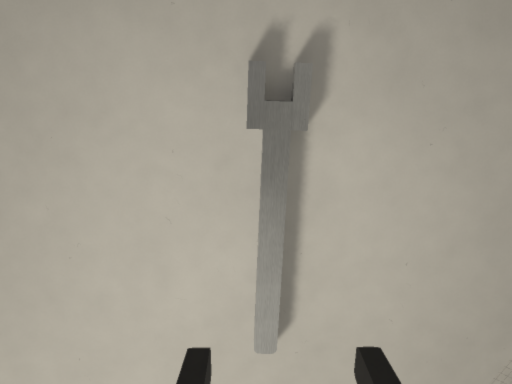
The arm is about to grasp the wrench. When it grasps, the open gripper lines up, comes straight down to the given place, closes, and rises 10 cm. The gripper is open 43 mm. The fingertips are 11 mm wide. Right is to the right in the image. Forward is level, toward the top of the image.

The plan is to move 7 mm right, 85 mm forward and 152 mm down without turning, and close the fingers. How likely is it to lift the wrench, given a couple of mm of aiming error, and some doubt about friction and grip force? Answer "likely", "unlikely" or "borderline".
borderline

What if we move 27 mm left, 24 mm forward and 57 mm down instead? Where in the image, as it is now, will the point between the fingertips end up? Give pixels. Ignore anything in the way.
(210, 216)

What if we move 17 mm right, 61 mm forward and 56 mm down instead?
(316, 130)

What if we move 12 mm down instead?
(278, 332)
